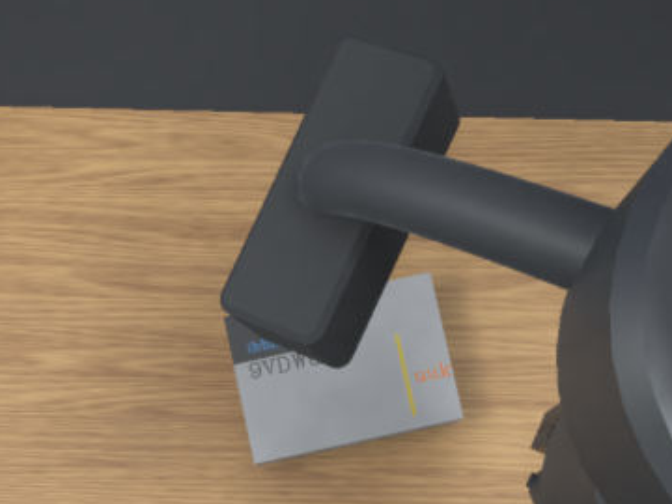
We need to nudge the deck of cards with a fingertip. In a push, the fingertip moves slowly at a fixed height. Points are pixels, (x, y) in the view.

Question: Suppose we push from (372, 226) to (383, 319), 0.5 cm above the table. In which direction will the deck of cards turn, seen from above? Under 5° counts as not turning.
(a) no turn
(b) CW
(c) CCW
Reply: b
